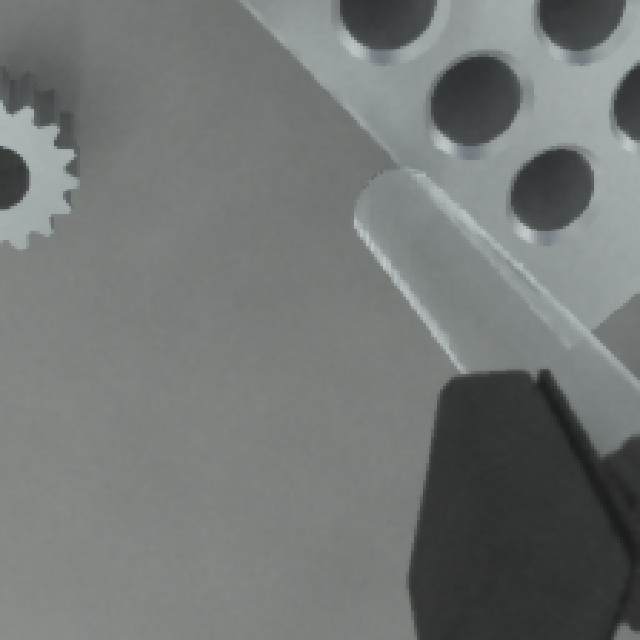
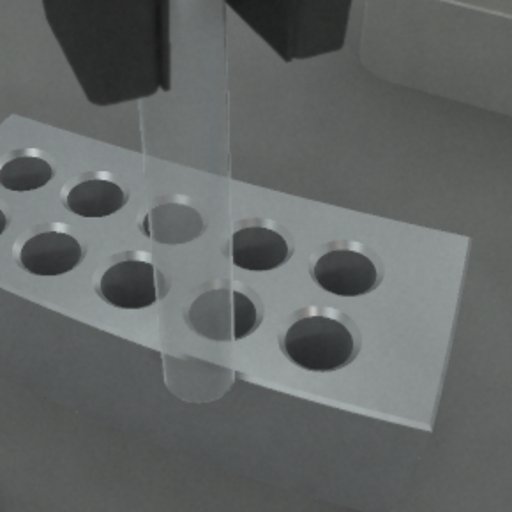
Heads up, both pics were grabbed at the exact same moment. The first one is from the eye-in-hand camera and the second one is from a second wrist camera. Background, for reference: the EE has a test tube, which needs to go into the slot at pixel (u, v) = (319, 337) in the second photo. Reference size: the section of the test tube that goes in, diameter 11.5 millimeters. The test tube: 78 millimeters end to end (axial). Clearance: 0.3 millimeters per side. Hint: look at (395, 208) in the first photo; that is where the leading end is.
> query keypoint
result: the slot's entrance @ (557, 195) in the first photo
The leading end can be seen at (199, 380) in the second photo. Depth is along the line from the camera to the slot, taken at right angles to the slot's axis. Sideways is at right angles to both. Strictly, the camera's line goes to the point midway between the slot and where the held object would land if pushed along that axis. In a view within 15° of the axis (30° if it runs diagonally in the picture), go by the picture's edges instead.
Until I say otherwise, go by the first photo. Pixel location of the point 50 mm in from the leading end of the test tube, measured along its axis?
(547, 381)

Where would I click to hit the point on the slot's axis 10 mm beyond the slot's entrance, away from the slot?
(585, 232)

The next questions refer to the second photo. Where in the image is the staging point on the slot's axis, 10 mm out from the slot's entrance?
(327, 302)

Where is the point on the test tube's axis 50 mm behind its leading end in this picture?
(184, 111)

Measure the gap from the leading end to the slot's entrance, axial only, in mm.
1.0 mm

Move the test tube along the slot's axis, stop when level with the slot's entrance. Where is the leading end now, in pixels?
(199, 383)

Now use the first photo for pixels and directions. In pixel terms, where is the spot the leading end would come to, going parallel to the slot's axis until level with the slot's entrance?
(393, 204)

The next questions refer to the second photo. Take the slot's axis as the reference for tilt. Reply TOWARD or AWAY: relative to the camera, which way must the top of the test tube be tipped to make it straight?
TOWARD

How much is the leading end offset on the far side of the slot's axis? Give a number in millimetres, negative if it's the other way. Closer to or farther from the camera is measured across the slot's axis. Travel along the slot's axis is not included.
-12.2

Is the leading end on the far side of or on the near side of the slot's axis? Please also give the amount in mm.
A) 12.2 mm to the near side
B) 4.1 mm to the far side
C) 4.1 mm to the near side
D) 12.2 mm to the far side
A

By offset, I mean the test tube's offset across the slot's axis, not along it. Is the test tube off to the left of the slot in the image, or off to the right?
It's off to the left.

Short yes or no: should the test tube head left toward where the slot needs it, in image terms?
No

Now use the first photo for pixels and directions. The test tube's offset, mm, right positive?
-18.4 mm

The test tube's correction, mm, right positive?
18.4 mm

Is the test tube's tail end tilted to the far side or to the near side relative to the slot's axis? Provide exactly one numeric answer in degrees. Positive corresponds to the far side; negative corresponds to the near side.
-7

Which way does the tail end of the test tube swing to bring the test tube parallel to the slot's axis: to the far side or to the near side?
Far side
